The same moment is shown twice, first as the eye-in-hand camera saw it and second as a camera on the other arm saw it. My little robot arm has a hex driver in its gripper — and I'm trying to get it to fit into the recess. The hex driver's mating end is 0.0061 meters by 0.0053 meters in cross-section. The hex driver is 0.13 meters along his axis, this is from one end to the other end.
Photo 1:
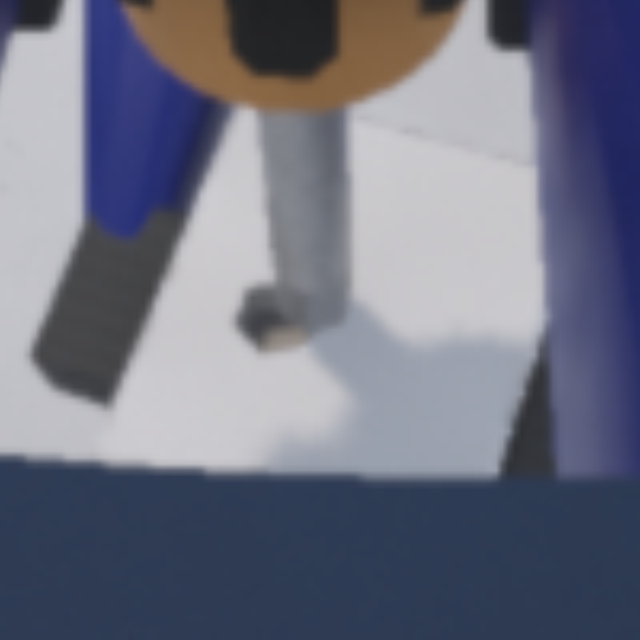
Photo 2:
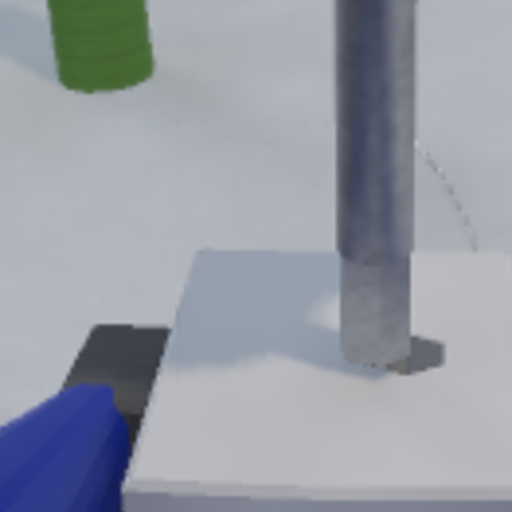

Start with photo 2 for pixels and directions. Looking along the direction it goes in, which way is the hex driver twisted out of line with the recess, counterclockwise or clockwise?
It's twisted 9° counterclockwise out of line.
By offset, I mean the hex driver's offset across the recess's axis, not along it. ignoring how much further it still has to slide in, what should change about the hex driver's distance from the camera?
make it farther
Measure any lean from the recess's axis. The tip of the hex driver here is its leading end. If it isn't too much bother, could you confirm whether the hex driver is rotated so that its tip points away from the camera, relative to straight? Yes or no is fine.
Yes
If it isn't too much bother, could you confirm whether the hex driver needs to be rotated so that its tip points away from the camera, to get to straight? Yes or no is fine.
No
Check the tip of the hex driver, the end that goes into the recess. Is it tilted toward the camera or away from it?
Away from it
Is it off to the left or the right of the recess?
left
